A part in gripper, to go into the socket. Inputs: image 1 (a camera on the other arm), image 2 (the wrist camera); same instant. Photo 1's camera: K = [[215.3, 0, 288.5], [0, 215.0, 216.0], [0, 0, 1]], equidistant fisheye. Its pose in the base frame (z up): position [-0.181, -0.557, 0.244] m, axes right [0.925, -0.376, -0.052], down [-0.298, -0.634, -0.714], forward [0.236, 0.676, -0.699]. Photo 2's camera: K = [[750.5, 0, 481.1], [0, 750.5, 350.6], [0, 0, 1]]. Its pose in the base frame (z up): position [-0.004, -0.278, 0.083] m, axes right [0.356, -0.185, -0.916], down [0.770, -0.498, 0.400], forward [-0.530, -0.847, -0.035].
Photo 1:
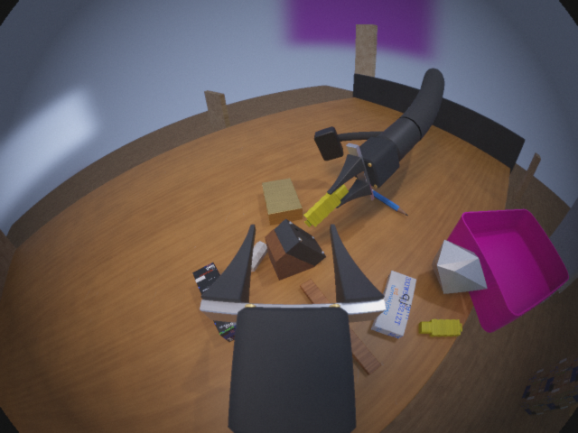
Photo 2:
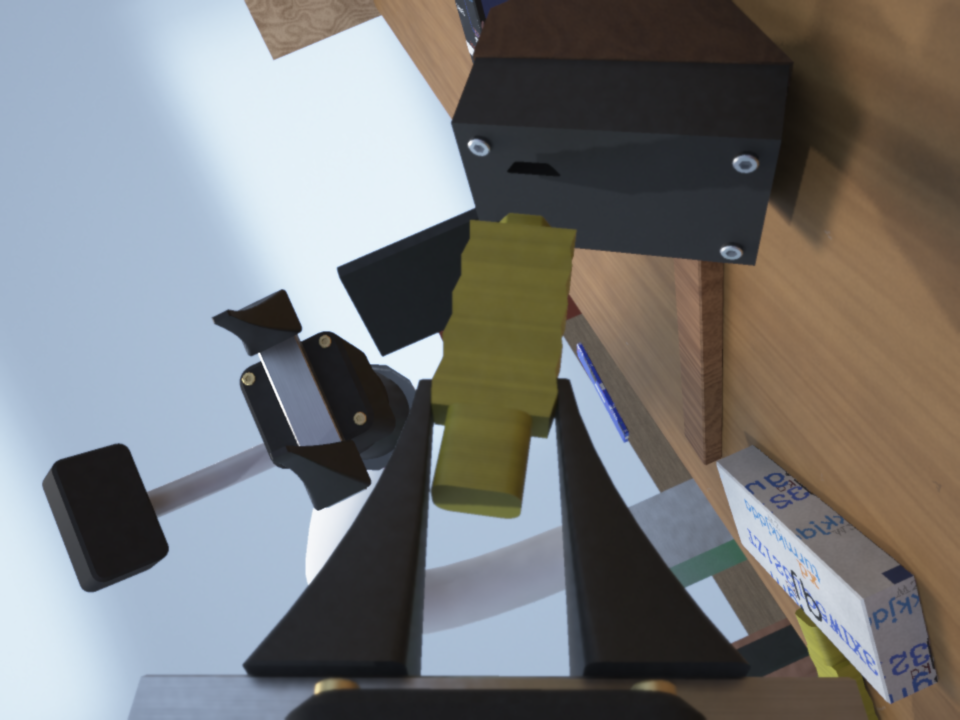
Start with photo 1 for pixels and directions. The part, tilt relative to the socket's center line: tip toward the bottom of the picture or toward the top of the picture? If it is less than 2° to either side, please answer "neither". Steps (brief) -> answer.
Tip at (306, 224)
50 mm back along its center line: (336, 195)
If it were straight, that would be at (337, 195)
The difference has a component of 1.0 px toward the top of the picture
At about 0.85 px/mm, that's 1.0 / 0.85 = 1.2 mm
Its rear end leans asin(1.2 / 50) = 1° that way, so its tip points toward the bottom of the picture
Final answer: neither
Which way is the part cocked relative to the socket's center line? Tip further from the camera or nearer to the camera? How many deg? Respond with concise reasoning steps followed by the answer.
If it were straight, the part would be seen about 79° from end-on
It's seen about 90° from end-on
Its rear end leans 90 - 79 = 11° further from the camera, so its tip points nearer to the camera
Final answer: nearer, 11°
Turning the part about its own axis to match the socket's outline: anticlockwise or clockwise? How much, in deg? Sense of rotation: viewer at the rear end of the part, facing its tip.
anticlockwise, 8°
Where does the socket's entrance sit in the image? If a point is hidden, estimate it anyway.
(297, 230)
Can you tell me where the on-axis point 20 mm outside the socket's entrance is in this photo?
(309, 219)
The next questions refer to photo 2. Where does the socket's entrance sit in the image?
(532, 168)
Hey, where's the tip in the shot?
(525, 220)
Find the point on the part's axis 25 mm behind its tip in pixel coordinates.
(509, 311)
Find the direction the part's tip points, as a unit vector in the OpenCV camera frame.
[0.16, -0.79, 0.59]
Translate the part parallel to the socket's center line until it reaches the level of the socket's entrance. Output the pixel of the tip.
(539, 173)
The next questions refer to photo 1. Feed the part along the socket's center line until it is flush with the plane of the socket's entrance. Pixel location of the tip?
(298, 231)
